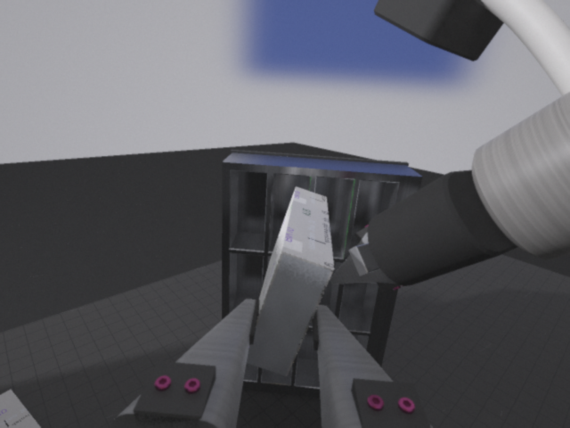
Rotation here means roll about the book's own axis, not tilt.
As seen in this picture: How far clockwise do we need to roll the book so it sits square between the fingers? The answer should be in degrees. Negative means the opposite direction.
-14
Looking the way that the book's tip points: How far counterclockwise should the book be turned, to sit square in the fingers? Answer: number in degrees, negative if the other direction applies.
+14
